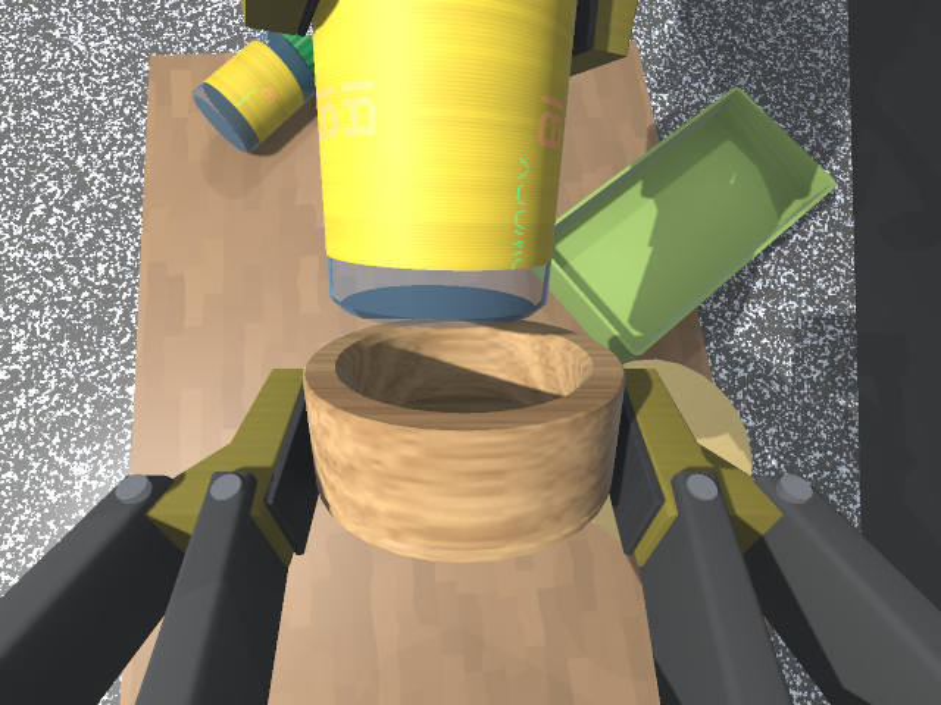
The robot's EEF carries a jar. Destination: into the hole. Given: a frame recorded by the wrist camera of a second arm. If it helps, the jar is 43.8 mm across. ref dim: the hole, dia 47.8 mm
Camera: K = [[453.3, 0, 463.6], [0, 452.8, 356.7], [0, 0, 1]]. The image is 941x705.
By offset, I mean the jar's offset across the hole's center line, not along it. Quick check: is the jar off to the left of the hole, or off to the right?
It's off to the left.

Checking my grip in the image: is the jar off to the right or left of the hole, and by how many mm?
Left, 4.9 mm

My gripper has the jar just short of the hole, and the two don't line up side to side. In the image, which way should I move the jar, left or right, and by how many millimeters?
Right, 4.9 mm

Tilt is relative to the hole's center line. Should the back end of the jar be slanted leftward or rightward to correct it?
It should be slanted leftward.

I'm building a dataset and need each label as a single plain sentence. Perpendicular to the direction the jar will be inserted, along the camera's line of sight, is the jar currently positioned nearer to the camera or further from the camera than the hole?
It is positioned further from the camera.

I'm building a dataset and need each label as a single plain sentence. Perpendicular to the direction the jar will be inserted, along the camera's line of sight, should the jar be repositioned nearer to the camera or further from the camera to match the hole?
It should be repositioned nearer to the camera.
